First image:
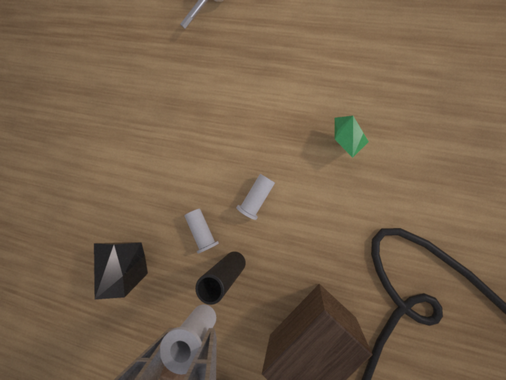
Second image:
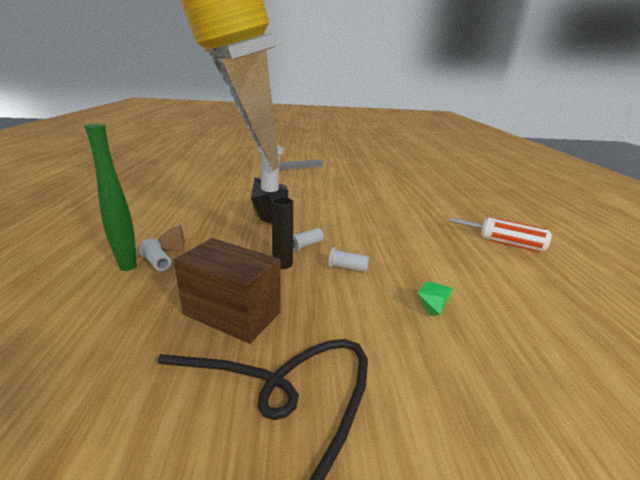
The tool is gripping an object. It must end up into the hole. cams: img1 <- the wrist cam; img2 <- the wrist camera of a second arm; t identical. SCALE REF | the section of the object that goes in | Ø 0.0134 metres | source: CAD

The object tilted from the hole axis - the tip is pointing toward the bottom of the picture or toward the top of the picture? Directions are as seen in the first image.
Down

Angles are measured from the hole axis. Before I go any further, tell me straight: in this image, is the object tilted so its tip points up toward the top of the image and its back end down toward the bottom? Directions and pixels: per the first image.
No

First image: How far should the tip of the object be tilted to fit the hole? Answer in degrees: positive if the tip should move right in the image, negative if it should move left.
+4°

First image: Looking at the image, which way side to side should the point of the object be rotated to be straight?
Right

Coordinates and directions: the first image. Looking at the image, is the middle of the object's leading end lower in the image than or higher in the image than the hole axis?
Lower

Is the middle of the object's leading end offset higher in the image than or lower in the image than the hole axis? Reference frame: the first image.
Lower

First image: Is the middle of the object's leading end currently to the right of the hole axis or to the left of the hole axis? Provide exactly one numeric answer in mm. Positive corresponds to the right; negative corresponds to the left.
1
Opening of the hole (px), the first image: (209, 289)
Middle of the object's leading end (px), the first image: (204, 317)
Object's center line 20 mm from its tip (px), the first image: (190, 337)
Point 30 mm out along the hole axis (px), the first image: (186, 314)
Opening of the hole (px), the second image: (282, 201)
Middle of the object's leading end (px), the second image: (269, 188)
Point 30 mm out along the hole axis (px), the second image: (282, 163)
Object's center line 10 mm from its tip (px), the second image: (269, 176)
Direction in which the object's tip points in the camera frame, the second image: [-0.10, 0.86, 0.51]
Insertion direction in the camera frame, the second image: [-0.05, 0.89, 0.46]
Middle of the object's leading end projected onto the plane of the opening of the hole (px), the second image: (269, 202)
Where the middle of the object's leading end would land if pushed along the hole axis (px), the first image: (211, 307)
